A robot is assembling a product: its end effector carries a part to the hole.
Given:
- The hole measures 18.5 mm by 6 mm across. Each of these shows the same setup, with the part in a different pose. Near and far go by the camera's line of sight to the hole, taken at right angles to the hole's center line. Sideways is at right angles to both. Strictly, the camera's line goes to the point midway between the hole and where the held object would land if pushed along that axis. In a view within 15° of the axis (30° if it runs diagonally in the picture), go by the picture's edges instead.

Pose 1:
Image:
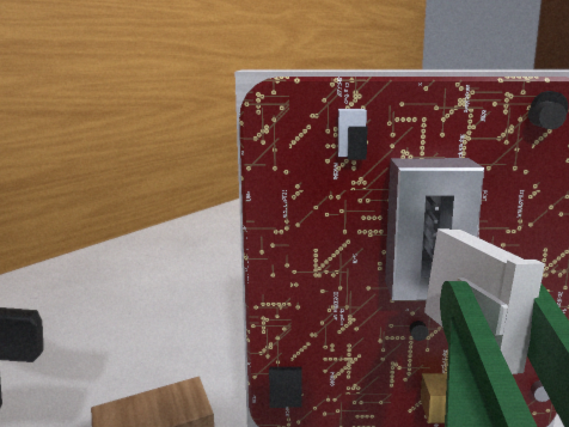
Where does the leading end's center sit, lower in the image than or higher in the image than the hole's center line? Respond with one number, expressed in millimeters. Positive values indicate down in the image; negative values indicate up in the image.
+6.0
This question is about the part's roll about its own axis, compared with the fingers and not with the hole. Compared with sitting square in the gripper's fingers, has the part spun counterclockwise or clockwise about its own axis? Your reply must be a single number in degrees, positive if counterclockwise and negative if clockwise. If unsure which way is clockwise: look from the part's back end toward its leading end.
-7
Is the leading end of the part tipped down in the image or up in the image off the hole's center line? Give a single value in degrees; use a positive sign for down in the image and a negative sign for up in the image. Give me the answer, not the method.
+3
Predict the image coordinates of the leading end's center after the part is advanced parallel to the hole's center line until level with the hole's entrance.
(436, 263)
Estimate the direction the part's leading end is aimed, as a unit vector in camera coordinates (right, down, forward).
[-0.33, -0.17, 0.93]

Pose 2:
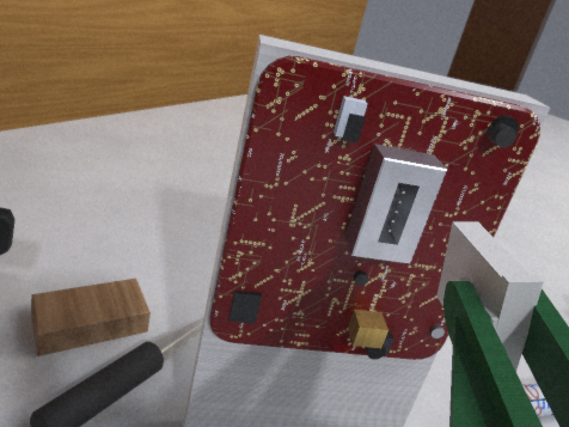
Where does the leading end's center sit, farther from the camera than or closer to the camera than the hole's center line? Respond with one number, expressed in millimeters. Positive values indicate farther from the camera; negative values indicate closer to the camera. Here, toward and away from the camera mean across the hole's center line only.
-2.9
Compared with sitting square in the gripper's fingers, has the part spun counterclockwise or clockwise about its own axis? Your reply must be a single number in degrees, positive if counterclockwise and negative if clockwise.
-4
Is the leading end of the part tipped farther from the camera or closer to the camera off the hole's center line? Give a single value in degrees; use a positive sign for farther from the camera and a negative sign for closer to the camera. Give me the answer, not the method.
+2
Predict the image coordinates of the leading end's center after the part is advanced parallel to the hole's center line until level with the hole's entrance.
(412, 195)
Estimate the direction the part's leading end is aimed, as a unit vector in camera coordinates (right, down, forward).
[-0.13, -0.37, 0.92]

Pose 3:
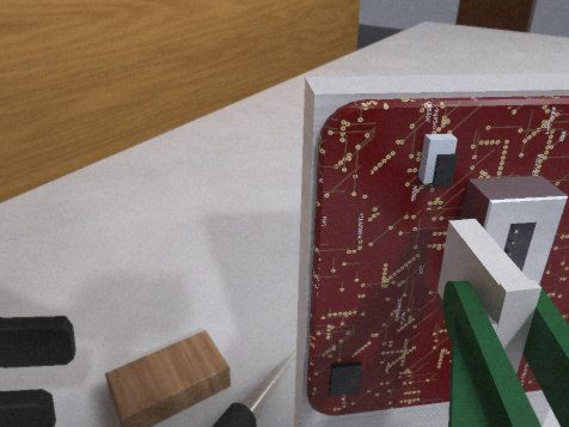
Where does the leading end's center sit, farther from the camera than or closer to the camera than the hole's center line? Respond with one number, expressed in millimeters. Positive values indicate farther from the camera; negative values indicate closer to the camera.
-13.1
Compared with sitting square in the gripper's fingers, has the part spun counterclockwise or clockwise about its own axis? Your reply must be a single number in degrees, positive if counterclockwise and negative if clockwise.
0
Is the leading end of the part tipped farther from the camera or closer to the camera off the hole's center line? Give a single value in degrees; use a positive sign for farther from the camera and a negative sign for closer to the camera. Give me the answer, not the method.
0
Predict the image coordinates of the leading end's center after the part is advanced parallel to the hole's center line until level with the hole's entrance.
(450, 248)
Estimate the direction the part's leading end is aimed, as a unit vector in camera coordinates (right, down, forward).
[-0.15, -0.44, 0.88]

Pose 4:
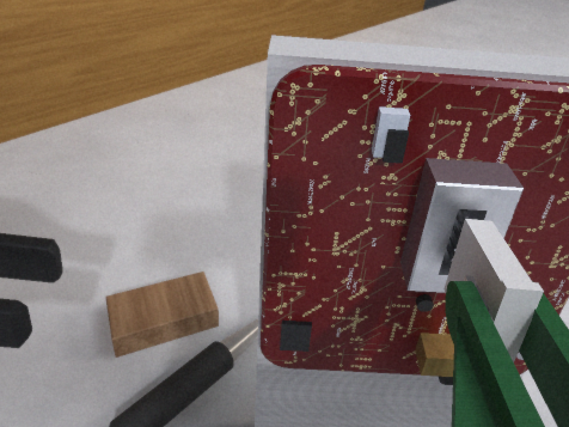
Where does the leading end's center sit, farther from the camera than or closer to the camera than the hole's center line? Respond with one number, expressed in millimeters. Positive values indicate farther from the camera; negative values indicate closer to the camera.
+0.1
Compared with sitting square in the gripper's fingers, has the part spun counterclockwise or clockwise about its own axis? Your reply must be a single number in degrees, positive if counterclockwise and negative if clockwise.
-6
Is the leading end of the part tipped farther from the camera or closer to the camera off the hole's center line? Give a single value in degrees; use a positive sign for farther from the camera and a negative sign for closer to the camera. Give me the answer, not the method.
+5
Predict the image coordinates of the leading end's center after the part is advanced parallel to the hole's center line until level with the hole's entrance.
(462, 244)
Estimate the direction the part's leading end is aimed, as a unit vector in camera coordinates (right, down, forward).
[0.00, -0.44, 0.90]

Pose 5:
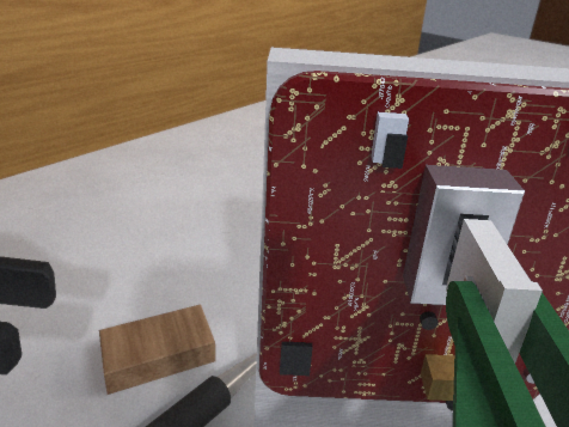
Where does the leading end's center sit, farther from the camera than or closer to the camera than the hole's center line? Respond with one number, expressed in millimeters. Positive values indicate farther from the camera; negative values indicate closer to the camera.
+0.1
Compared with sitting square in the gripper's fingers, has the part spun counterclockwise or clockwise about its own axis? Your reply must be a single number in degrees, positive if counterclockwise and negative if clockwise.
-4
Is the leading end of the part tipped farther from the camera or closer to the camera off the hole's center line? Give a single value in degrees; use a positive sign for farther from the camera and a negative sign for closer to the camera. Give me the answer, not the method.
0
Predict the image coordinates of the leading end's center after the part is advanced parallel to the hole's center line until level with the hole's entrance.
(465, 251)
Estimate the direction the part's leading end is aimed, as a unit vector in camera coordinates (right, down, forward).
[0.00, -0.44, 0.90]

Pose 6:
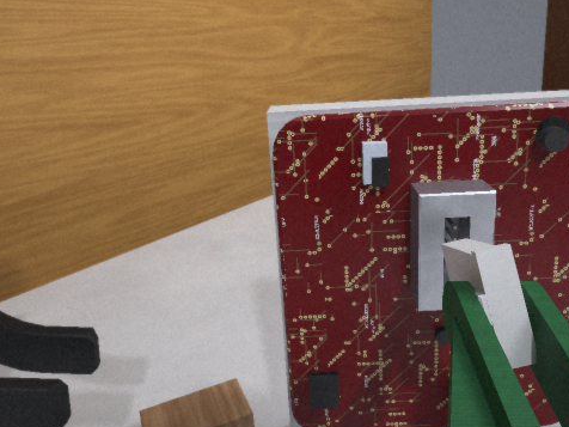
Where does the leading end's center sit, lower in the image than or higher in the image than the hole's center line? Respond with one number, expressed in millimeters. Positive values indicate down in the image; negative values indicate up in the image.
+0.6
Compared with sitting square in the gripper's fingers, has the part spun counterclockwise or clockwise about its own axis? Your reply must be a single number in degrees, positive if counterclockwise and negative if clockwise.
+13
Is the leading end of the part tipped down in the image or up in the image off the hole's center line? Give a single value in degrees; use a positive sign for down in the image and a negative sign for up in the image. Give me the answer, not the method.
+18
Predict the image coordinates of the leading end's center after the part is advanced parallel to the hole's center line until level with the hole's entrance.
(446, 256)
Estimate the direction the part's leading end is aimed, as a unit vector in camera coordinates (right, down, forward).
[0.01, 0.07, 1.00]

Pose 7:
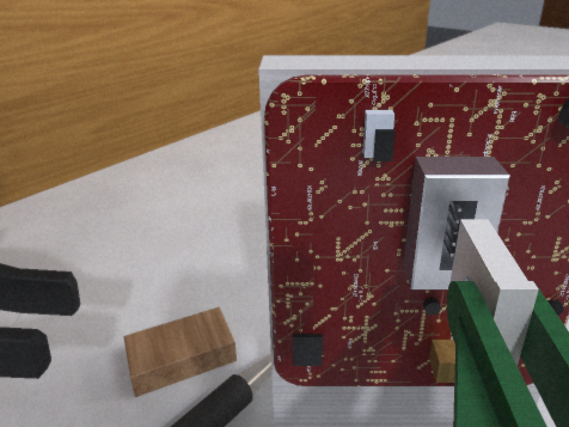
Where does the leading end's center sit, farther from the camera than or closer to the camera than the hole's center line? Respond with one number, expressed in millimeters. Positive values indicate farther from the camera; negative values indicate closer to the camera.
0.0
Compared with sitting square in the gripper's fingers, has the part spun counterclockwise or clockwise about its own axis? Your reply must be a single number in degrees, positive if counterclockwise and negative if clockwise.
0
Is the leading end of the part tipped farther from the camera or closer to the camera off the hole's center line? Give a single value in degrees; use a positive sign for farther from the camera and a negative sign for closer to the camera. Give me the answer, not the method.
0
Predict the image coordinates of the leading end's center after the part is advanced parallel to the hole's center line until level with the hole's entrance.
(457, 237)
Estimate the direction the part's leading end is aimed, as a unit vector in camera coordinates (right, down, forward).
[0.00, -0.44, 0.90]

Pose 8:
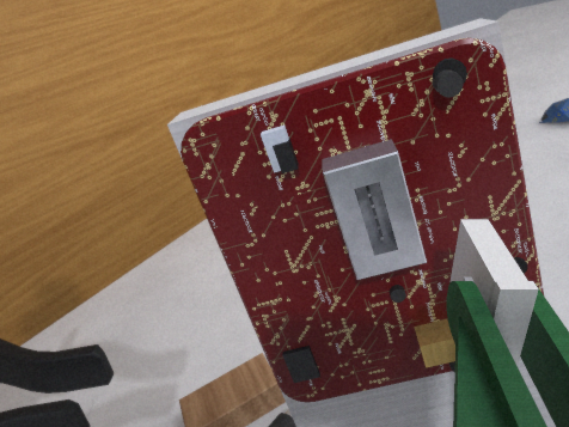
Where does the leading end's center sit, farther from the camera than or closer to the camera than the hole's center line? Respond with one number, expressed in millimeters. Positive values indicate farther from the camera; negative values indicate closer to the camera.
+7.9
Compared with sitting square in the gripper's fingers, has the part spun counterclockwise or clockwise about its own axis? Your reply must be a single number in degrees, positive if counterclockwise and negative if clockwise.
0
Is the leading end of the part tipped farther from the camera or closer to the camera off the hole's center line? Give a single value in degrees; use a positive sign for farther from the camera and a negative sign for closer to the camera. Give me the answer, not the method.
-6
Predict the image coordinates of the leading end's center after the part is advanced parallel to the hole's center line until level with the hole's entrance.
(449, 224)
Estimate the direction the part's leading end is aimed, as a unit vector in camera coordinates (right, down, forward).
[0.00, -0.44, 0.90]
